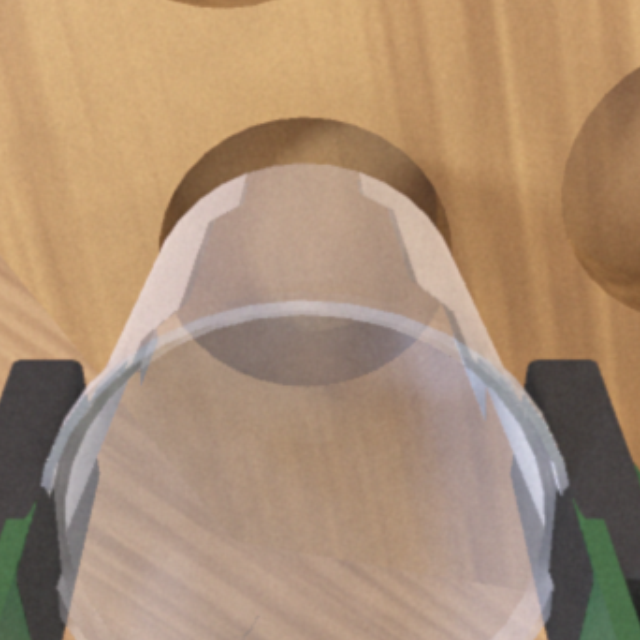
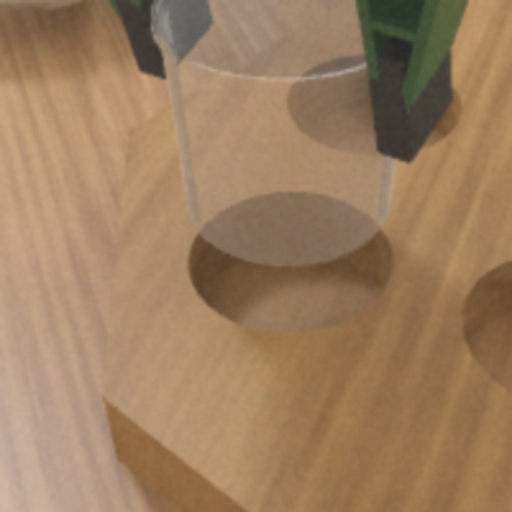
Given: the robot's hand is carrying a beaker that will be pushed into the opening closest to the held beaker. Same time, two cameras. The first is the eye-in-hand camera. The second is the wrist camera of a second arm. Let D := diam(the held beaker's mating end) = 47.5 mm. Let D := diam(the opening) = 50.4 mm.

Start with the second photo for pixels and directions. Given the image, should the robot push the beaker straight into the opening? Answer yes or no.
Yes. It's lined up and straight, so slide it straight in.
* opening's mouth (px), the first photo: (305, 258)
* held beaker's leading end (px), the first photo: (304, 311)
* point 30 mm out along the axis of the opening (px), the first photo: (304, 344)
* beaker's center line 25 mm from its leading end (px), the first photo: (304, 400)
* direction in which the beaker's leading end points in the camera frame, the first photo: [0.00, -0.32, 0.95]
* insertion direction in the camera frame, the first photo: [0.00, -0.32, 0.95]
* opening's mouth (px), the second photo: (290, 257)
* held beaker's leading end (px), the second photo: (289, 195)
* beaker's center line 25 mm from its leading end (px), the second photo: (287, 109)
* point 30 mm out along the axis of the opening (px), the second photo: (288, 162)
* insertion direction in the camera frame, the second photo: [0.02, 0.61, 0.79]
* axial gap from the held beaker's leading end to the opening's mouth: 19.9 mm
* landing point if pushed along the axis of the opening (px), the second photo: (290, 257)
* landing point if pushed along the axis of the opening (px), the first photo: (305, 257)
